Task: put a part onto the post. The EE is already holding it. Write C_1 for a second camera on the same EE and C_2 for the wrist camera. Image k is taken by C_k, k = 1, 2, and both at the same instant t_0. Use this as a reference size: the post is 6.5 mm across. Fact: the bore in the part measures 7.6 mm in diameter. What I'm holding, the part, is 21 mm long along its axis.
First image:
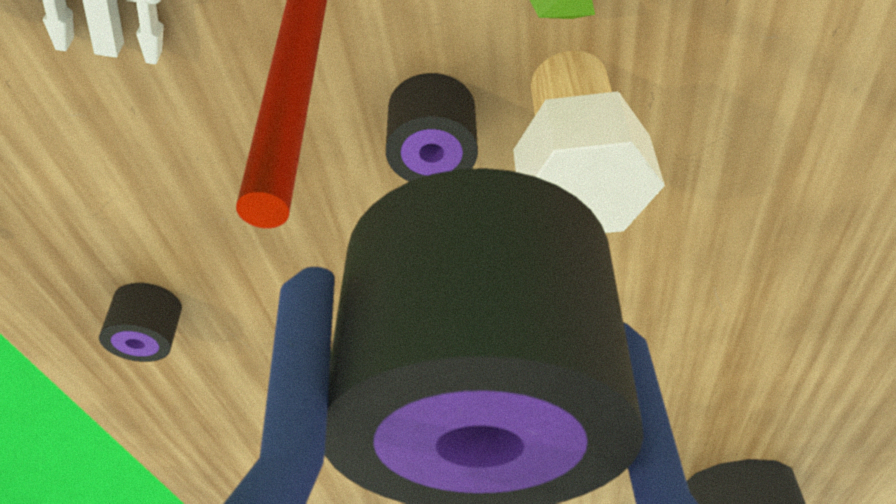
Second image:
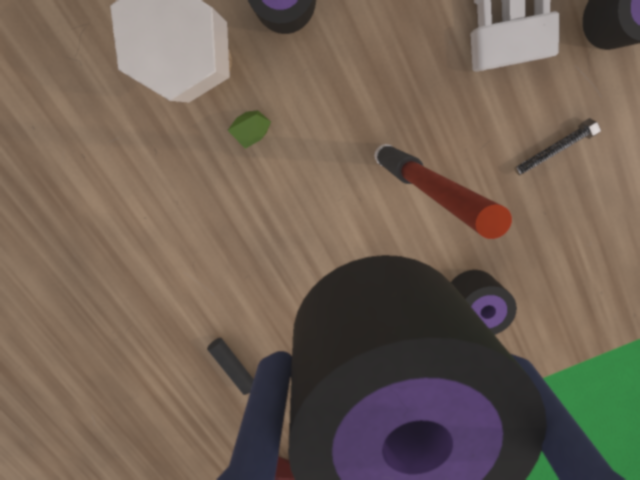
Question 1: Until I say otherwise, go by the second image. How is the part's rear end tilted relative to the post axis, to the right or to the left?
Right
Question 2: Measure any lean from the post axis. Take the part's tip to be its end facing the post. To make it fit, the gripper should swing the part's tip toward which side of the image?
Right
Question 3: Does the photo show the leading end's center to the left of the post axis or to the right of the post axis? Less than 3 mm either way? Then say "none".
Left
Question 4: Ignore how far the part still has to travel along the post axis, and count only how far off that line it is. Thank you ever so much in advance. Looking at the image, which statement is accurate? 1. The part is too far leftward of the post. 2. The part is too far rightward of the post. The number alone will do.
1
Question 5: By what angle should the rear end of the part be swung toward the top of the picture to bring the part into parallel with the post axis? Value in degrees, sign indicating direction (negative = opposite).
1
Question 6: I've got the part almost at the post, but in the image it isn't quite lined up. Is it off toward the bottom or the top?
bottom
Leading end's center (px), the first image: (477, 261)
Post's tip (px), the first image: (262, 210)
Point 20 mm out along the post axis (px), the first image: (233, 348)
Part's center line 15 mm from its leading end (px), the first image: (479, 384)
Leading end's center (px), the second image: (378, 332)
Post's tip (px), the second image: (493, 222)
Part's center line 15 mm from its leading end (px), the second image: (402, 403)
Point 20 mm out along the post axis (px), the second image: (561, 264)
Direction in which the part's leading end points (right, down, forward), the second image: [-0.04, -0.33, 0.94]
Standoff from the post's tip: 13.2 mm
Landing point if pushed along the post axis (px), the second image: (368, 295)
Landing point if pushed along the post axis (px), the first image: (472, 175)
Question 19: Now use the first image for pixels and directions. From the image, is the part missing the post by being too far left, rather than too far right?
No
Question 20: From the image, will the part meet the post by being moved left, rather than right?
Yes
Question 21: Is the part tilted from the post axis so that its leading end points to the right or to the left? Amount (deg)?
2° right
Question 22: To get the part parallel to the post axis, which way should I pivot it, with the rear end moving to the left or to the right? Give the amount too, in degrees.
2° right
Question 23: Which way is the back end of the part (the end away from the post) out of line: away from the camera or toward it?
Toward it
